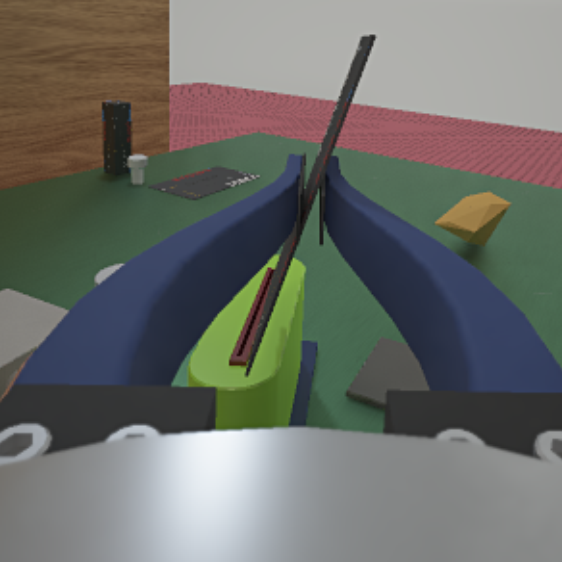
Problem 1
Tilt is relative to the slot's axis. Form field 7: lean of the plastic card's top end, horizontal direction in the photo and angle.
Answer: Right, 17°

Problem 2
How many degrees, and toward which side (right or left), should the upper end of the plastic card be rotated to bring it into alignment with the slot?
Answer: 17° to the left

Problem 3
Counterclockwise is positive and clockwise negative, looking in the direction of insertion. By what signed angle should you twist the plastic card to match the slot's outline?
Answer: -3°

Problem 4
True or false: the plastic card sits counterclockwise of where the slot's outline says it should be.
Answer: True.

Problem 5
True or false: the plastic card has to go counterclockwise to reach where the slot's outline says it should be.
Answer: False.

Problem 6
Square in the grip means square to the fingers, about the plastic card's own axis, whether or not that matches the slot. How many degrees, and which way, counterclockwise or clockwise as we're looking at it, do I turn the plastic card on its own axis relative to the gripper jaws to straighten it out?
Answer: 2 degrees counterclockwise

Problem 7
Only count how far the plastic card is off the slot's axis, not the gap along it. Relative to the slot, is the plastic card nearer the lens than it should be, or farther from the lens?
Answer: Nearer

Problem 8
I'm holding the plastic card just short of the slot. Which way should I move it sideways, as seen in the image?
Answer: Left.

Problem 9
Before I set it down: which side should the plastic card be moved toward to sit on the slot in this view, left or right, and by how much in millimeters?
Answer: Left, 1 millimeter
